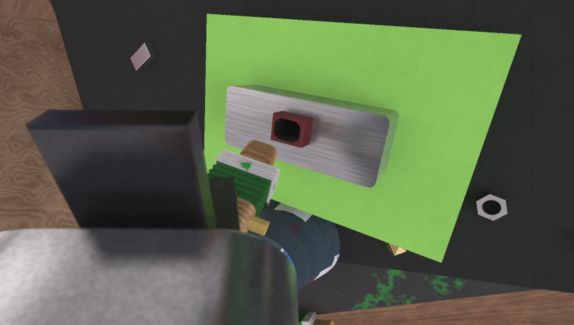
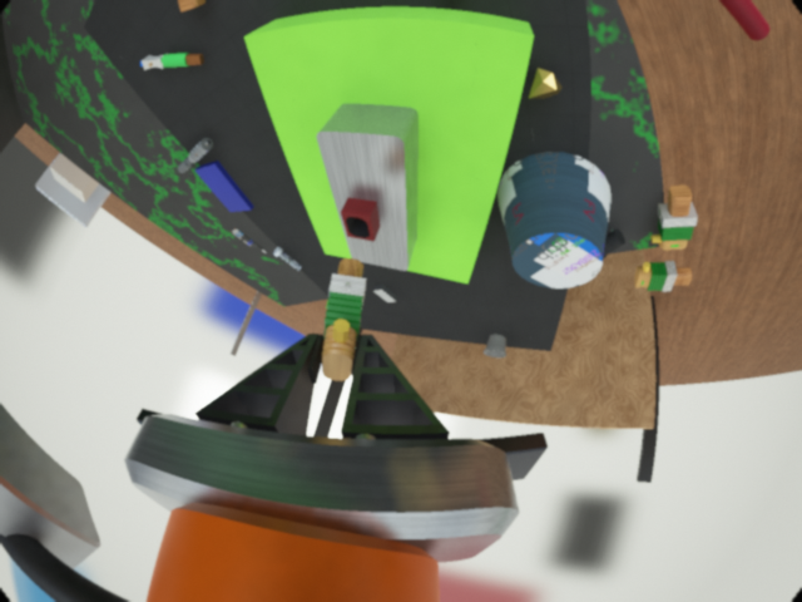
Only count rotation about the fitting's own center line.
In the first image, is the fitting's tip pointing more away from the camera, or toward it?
Away
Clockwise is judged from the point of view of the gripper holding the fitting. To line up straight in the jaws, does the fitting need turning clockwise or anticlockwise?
Anticlockwise
